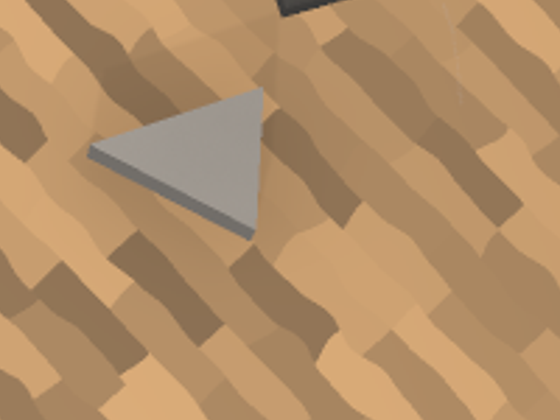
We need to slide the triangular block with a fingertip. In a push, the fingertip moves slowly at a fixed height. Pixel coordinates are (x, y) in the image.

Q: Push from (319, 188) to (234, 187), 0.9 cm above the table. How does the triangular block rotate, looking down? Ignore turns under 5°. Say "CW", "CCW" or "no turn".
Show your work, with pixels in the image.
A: In the image, it goes mostly left.
The center of mass is at (200, 159).
The push's line passes below the center of mass.
Pushing left, below the center of mass, turns it clockwise.
Answer: CW
